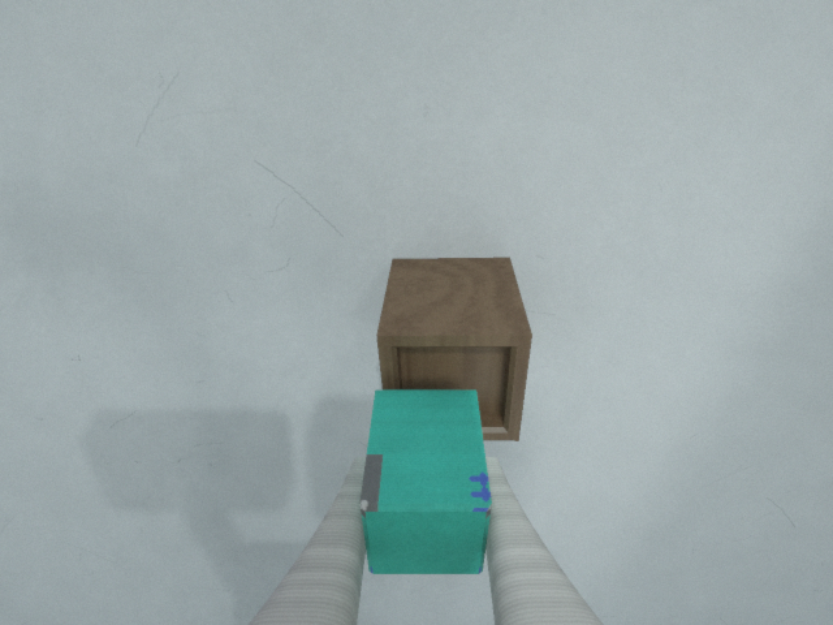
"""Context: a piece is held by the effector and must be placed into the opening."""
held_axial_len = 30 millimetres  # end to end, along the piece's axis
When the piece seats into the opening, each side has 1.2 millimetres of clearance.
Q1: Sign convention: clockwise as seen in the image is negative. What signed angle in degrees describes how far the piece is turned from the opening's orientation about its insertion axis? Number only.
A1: -2
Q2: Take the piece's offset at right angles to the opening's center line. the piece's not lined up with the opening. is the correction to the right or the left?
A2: to the right
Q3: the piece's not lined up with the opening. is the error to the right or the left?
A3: to the left
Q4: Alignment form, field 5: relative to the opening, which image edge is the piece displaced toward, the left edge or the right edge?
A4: Left edge
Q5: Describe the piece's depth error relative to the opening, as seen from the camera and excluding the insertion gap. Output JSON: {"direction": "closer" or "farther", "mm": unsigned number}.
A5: {"direction": "farther", "mm": 8.1}
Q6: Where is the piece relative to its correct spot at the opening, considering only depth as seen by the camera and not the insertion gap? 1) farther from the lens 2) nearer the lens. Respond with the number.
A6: 1
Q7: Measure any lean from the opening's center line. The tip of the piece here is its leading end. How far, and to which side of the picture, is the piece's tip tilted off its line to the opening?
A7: 2° to the left
